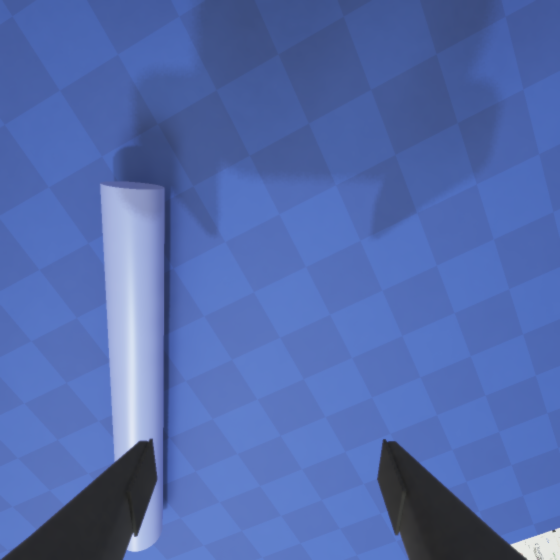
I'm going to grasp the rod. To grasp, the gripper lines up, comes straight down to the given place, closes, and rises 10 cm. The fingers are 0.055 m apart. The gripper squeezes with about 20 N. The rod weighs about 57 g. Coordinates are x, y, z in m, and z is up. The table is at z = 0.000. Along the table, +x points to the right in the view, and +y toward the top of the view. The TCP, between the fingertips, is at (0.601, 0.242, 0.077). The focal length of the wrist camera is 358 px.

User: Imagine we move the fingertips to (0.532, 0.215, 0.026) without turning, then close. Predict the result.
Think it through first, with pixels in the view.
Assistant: Open fingertips: (29, 412) and (168, 413)
Their height above the table: 0.026 m
Way in: clear.
Between the pads: nothing. They close 0.005 m short of it.
Answer: The fingers miss it, and close on air.
